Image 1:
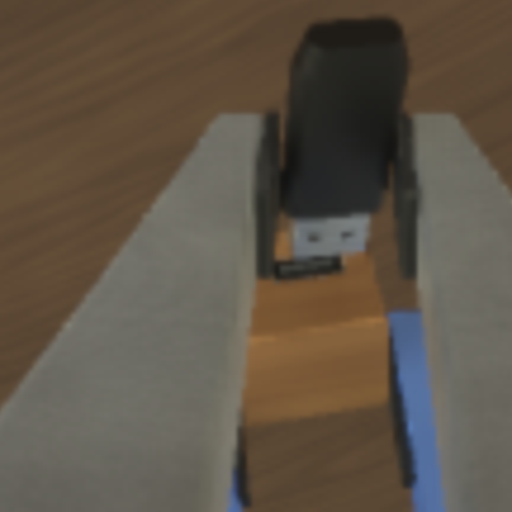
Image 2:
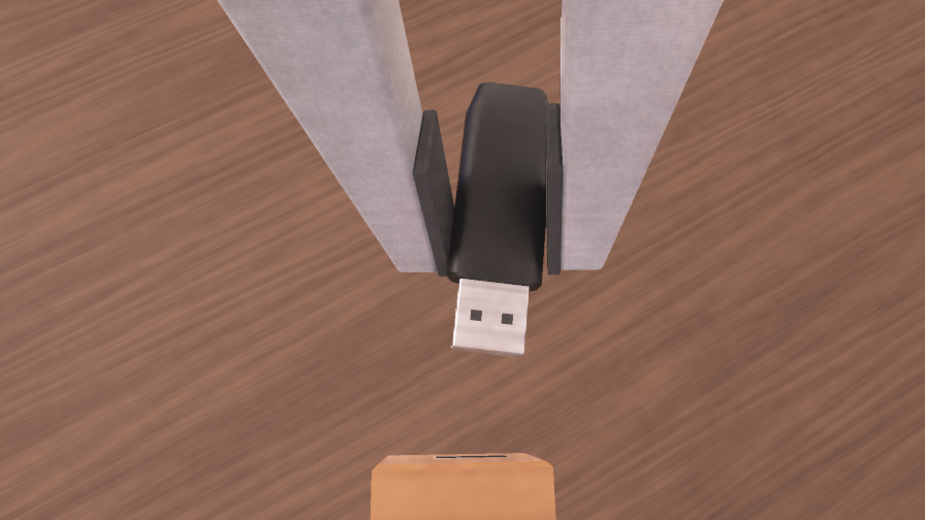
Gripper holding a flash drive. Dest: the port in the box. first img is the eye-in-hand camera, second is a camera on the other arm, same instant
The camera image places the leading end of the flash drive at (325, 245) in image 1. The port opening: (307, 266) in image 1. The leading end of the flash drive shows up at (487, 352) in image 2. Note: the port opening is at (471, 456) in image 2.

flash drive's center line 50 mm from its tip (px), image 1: (354, 32)
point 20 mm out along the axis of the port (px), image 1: (301, 202)
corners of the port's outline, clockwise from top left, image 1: (271, 261), (339, 251), (344, 271), (275, 282)
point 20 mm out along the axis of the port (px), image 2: (469, 341)
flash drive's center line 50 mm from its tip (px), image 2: (511, 93)
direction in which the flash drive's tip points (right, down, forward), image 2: [-0.11, 0.96, -0.27]
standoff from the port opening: 17.2 mm
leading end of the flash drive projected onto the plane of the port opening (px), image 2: (489, 459)
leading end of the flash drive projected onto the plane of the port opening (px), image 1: (329, 298)
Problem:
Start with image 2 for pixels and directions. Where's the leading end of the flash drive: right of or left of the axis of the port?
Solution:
right
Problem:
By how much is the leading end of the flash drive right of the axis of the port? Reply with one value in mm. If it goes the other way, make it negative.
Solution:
3.1
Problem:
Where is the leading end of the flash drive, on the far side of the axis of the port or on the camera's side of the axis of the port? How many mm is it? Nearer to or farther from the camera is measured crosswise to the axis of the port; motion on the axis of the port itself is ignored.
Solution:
camera's side, 7.5 mm
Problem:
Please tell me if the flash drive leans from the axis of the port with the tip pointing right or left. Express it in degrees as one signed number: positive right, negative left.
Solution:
-7
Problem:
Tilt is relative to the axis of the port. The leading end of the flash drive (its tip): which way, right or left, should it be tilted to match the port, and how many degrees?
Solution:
Right, 7°
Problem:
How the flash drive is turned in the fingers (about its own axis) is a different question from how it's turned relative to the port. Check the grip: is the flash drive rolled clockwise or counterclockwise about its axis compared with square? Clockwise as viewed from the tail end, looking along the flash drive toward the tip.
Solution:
counterclockwise
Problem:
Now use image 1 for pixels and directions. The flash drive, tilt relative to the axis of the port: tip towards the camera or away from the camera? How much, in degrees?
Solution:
towards, 1°
